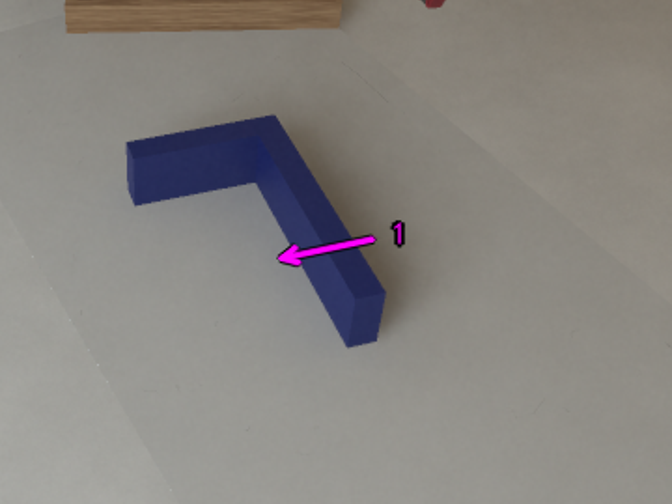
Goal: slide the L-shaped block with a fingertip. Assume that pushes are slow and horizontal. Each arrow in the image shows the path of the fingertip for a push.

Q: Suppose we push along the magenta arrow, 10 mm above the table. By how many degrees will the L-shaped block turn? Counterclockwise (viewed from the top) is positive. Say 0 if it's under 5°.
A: -20
